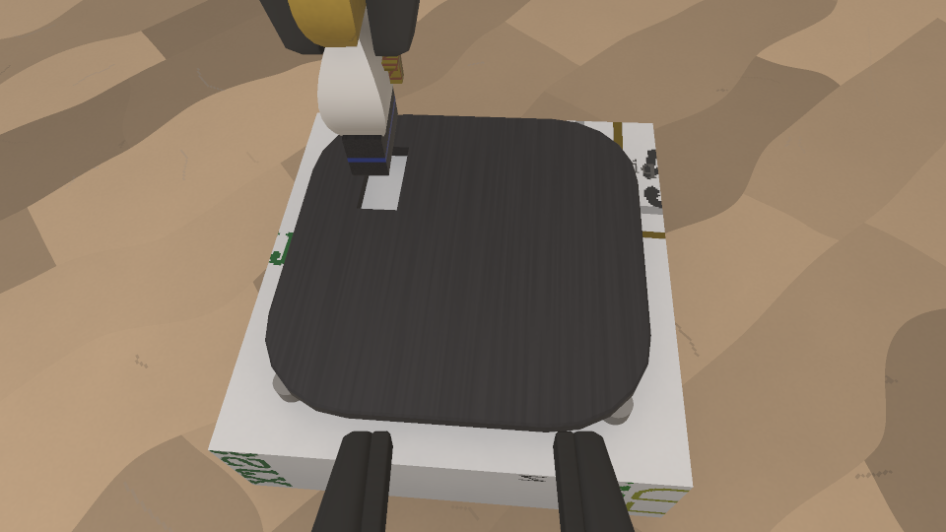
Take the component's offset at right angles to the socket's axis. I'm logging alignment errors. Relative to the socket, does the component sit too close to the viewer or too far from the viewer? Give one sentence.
It sits too close to the viewer.
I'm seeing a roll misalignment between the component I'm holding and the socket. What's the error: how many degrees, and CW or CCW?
2.8° CCW
